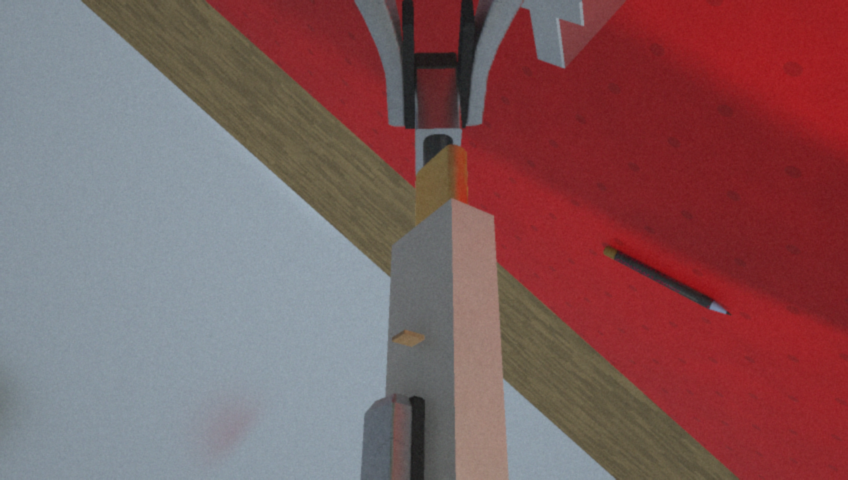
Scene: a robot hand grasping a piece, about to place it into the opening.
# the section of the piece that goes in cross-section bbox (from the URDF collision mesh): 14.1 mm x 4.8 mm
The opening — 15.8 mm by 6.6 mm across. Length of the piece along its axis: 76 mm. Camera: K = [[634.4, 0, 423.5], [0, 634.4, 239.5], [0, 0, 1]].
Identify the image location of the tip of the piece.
(440, 163)

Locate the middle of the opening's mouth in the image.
(437, 157)

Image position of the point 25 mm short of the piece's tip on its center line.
(441, 266)

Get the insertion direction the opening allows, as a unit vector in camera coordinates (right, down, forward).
[-0.02, -0.85, 0.52]

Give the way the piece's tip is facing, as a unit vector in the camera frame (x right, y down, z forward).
[0.01, -0.85, 0.53]

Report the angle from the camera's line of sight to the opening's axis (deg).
51.2

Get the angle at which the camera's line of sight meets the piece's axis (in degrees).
51.4

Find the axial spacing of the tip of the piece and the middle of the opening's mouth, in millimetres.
7.7

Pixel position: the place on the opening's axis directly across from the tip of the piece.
(438, 184)

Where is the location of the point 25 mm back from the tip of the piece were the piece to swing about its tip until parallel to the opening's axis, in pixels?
(445, 267)

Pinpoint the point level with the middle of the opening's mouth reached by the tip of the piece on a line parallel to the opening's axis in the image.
(439, 135)

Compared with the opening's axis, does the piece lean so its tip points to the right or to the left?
Right

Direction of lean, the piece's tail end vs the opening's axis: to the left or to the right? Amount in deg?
1.8° left

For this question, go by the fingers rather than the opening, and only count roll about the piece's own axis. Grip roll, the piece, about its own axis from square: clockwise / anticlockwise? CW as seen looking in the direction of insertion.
Anticlockwise

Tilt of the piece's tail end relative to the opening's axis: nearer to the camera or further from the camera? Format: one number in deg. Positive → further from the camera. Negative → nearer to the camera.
-0.4

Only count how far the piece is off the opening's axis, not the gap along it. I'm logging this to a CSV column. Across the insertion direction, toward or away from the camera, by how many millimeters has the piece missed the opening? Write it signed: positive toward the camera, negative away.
7.5

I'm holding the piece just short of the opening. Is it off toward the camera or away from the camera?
It's off toward the camera.

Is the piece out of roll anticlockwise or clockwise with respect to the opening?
Clockwise

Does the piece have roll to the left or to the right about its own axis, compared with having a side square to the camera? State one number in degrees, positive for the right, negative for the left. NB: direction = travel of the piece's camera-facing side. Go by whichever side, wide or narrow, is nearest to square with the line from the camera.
35.9

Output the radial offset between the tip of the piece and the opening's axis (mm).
7.5

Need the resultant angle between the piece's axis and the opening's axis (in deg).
1.9
